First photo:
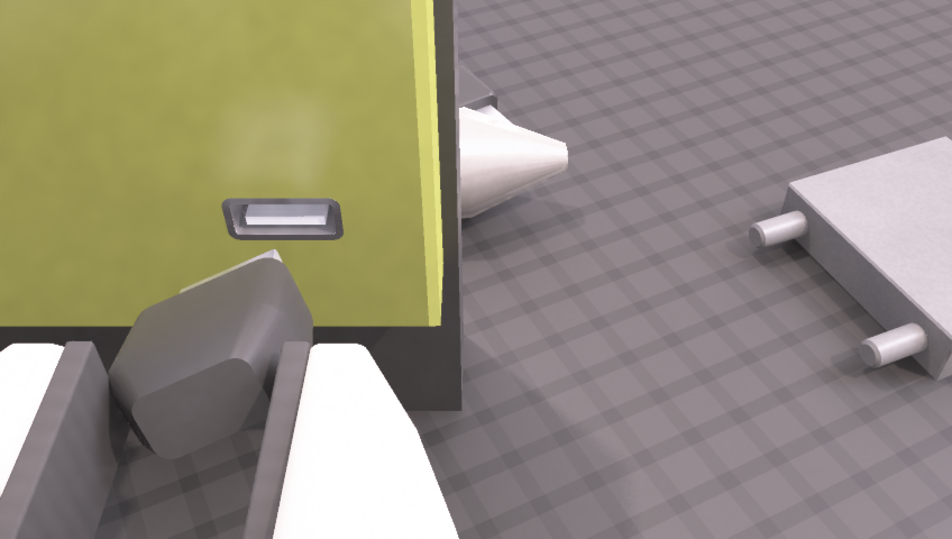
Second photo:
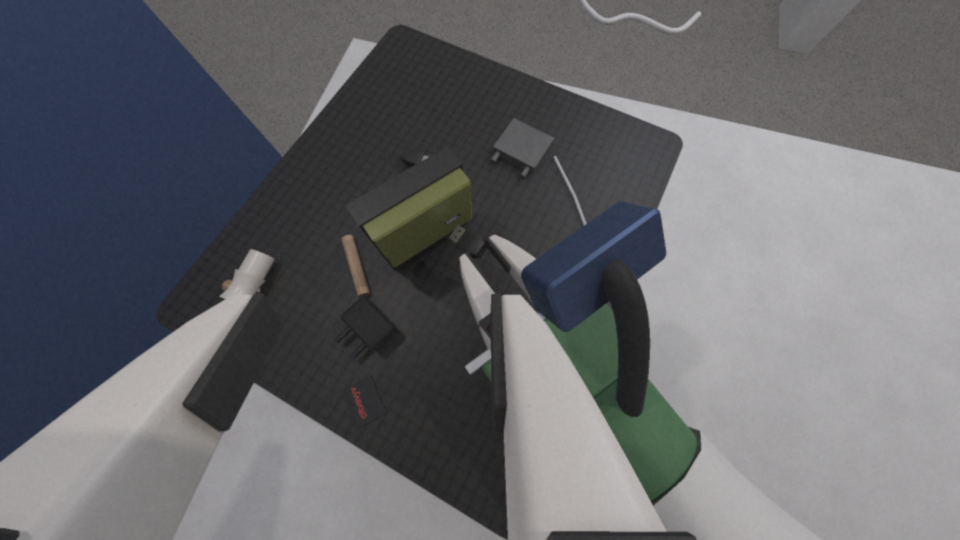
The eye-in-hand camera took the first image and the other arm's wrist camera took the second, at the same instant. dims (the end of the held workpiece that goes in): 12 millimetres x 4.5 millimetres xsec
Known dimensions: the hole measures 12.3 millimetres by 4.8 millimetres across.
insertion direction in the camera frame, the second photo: [-0.58, -0.78, 0.25]
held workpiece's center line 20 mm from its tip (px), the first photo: [218, 352]
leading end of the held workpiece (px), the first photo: [236, 285]
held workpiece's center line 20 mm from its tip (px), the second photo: [471, 243]
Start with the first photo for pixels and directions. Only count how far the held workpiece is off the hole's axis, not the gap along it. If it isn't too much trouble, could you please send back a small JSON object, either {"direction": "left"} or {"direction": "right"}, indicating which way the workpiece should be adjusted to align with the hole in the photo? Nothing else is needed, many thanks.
{"direction": "right"}
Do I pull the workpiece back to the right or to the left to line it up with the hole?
right
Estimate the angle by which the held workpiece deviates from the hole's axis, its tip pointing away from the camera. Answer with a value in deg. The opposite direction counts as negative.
+27
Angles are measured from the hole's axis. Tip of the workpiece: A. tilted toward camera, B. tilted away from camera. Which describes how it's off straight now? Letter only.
B
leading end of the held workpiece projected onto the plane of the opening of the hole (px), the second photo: [448, 223]
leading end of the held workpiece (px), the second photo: [454, 232]
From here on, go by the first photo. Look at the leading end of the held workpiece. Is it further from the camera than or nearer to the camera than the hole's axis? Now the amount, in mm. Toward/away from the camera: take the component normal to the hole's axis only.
further, 4 mm
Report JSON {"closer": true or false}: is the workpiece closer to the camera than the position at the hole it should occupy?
{"closer": false}
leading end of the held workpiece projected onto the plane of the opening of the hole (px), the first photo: [250, 234]
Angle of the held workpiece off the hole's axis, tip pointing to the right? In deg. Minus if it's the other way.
0
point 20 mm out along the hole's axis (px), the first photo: [254, 343]
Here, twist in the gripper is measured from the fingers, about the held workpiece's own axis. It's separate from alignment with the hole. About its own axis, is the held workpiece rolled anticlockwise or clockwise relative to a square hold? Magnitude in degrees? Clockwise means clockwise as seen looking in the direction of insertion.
anticlockwise, 22°
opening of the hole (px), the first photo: [283, 219]
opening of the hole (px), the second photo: [452, 219]
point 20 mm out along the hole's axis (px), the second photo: [467, 239]
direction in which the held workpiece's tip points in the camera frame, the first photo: [-0.15, -0.31, 0.94]
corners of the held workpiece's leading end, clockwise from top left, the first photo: [179, 289], [275, 247], [292, 281], [197, 322]
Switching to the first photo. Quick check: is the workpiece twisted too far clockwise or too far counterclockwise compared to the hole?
counterclockwise
